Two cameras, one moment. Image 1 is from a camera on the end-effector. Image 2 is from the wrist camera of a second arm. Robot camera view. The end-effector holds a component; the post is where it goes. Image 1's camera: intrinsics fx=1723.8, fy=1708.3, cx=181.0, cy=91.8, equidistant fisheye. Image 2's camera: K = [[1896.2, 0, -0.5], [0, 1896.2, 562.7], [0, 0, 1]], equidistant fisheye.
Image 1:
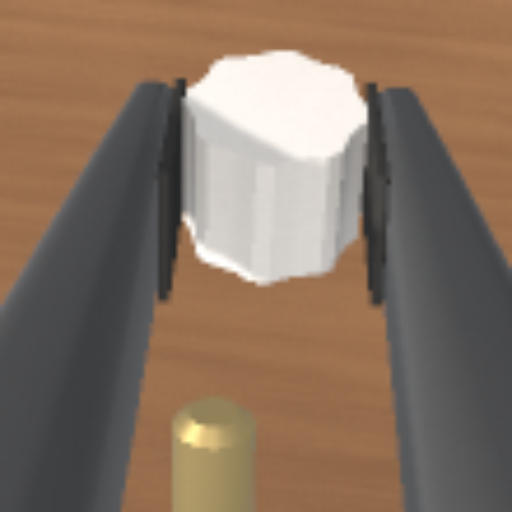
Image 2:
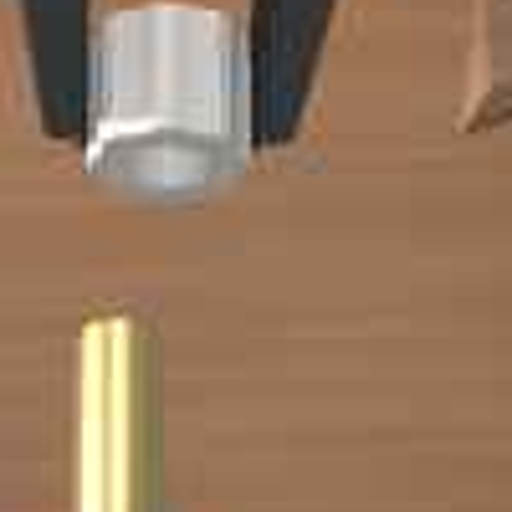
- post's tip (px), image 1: (214, 412)
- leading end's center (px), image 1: (270, 224)
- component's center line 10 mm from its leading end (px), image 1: (275, 141)
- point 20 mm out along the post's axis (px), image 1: (217, 234)
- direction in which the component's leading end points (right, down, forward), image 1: [-0.01, 0.79, 0.62]
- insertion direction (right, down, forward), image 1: [0.00, 0.91, 0.41]
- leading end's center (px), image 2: (168, 167)
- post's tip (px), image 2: (118, 333)
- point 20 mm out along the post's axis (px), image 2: (119, 167)
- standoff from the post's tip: 20.8 mm
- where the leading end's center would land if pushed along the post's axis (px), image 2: (171, 338)
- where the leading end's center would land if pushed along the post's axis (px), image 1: (264, 409)

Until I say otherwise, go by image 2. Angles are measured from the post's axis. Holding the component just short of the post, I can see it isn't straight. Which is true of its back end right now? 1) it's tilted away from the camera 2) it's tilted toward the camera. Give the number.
2

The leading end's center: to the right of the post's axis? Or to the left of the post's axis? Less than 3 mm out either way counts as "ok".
right

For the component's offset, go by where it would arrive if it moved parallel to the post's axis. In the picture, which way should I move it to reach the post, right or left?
left

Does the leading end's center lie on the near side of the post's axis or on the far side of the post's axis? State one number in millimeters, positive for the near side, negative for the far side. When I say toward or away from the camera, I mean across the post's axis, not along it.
-0.9

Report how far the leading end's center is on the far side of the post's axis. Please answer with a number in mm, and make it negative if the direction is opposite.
0.9

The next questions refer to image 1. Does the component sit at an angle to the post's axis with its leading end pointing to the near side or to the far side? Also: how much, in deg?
14° to the far side
